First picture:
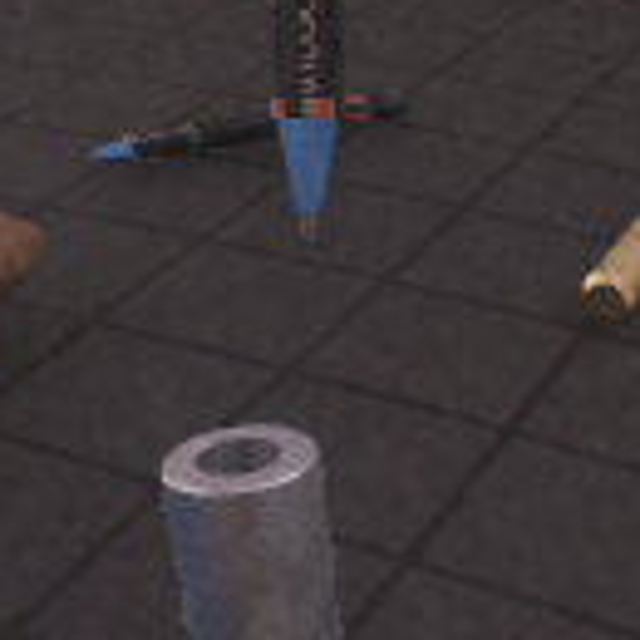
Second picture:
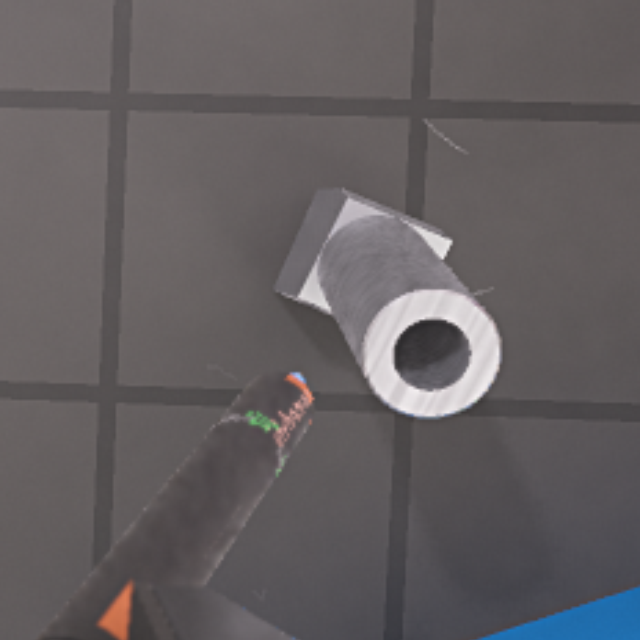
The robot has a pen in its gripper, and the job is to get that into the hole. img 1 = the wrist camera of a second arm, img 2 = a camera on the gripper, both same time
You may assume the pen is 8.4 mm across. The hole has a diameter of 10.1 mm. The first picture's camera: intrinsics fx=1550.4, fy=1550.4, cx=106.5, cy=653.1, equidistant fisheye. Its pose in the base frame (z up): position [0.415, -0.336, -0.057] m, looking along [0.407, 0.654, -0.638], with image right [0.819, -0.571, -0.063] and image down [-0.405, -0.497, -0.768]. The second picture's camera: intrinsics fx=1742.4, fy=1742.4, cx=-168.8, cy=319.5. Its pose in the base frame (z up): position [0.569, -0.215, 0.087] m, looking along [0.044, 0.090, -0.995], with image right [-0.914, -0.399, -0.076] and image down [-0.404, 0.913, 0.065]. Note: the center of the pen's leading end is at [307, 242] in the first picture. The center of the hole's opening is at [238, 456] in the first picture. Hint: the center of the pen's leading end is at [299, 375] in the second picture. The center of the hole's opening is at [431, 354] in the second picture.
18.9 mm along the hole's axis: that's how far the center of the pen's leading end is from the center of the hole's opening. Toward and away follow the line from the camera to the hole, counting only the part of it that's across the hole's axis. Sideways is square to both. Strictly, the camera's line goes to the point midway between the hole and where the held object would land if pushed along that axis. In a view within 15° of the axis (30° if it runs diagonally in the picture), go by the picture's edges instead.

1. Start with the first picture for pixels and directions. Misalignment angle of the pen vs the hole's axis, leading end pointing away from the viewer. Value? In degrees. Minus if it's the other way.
-14

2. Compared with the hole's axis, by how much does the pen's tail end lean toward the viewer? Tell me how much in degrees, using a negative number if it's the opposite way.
-14

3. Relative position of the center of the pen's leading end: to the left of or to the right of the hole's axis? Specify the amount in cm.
1.1 cm right

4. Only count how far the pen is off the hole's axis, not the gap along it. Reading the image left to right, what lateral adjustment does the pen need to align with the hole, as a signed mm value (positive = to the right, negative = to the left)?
-11 mm

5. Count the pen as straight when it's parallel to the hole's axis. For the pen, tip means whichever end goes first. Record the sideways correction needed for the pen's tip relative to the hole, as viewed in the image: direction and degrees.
Right, 9°

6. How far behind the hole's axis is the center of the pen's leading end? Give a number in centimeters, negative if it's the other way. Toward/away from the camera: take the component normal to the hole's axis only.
1.6

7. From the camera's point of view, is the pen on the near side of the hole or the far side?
The far side.
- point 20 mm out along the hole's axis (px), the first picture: [210, 285]
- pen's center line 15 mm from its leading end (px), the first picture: [307, 113]
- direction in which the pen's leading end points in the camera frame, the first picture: [0.01, 0.95, 0.30]
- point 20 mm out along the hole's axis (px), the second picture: [460, 398]
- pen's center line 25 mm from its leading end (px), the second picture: [259, 430]
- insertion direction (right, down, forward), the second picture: [0.15, -0.25, 0.96]
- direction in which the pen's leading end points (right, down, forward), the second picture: [0.42, -0.22, 0.88]
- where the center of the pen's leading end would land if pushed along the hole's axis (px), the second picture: [285, 337]
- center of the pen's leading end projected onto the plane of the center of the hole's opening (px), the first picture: [328, 392]

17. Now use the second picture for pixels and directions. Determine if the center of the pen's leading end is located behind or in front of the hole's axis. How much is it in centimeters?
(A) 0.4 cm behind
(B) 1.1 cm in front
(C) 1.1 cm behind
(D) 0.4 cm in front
B

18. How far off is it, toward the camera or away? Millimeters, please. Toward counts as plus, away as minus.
+11 mm
